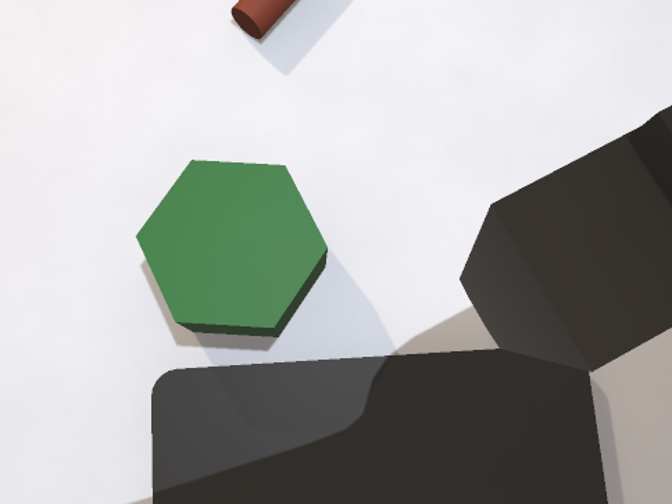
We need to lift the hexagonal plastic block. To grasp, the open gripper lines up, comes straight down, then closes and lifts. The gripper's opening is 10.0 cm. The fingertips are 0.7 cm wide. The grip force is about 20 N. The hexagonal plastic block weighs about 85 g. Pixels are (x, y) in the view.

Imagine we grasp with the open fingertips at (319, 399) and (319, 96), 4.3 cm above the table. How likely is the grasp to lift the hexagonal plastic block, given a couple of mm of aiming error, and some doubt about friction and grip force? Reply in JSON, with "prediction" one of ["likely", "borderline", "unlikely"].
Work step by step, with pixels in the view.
Way in: clear.
Between the pads: nothing. They close 0.8 cm short of it.
Answer: {"prediction": "unlikely"}
